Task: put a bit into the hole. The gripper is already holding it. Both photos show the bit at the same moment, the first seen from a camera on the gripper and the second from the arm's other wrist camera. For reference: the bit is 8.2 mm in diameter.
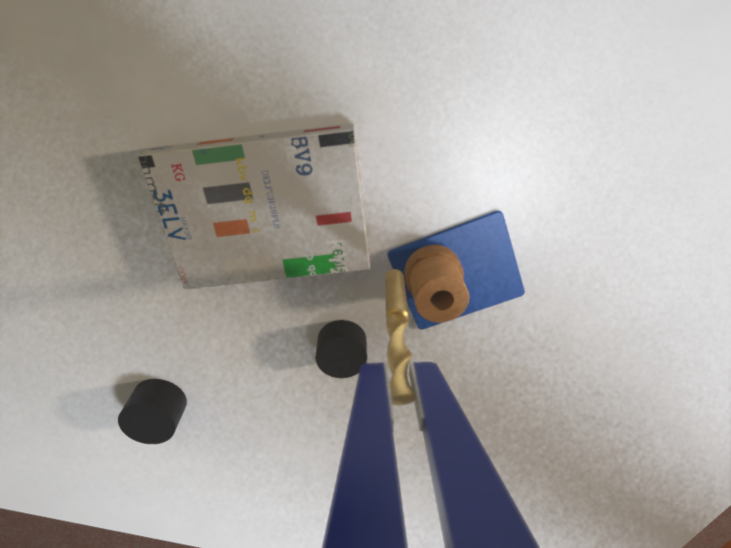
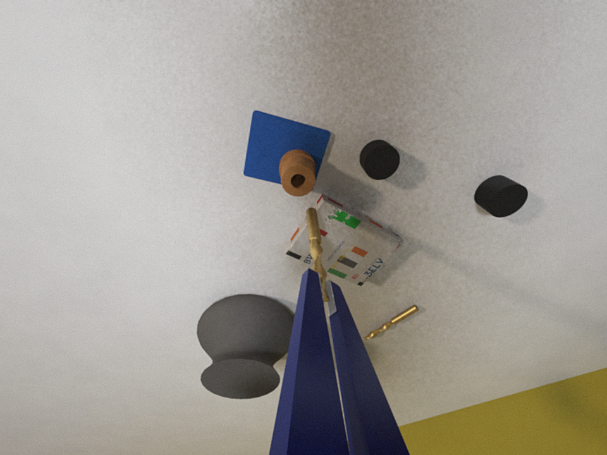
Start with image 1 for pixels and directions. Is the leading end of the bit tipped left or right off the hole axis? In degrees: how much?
right, 2 degrees

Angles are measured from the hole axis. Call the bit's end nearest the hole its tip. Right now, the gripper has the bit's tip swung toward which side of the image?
Right

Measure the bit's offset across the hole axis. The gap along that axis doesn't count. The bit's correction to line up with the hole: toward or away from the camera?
Away

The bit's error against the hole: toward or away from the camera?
Toward

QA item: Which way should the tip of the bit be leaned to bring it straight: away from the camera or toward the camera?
The tip should be leaned 4° toward the camera.

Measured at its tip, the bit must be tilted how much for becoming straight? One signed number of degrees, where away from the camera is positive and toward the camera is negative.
-4°

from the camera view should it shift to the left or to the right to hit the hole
to the right

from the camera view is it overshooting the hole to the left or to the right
to the left

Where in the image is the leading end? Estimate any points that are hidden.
[394, 277]

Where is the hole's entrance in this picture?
[442, 300]

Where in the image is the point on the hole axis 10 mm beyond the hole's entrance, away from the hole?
[445, 312]

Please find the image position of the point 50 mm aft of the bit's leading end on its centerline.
[398, 338]

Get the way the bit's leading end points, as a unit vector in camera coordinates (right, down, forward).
[0.03, -0.41, 0.91]

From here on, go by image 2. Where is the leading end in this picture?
[311, 211]

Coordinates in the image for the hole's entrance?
[298, 181]

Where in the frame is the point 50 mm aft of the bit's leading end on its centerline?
[317, 256]

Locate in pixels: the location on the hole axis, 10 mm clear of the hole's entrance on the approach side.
[298, 186]

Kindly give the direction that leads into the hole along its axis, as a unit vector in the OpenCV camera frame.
[-0.05, -0.54, 0.84]

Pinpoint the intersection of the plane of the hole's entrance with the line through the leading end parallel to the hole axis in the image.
[311, 210]

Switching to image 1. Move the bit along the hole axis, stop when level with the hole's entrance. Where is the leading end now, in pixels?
[394, 275]
